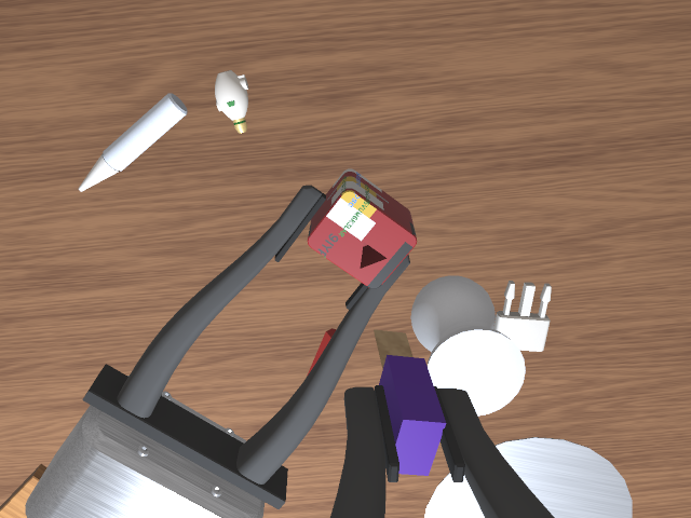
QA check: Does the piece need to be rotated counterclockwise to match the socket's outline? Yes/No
No
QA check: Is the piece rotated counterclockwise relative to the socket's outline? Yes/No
Yes
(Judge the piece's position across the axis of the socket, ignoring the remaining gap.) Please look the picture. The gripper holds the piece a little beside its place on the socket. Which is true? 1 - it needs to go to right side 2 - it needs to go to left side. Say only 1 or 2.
2
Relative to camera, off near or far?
Far
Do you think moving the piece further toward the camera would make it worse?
No
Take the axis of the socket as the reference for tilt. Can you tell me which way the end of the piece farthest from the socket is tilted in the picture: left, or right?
Right
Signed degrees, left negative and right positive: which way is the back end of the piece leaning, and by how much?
+6°
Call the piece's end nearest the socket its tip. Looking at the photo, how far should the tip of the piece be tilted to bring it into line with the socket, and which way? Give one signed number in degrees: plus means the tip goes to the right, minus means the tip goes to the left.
6°
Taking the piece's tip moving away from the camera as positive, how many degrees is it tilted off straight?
-5°
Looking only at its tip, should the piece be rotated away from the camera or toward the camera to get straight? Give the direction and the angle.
Away from the camera, 5°
